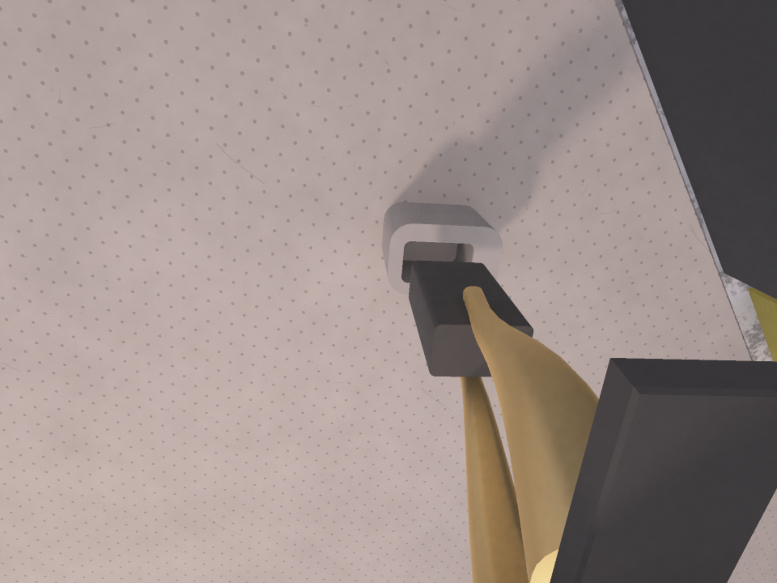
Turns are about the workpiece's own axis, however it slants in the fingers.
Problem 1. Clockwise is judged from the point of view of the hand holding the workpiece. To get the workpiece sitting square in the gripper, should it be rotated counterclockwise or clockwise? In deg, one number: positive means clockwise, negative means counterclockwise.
-2.6
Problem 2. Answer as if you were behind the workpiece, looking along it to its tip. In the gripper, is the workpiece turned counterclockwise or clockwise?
clockwise
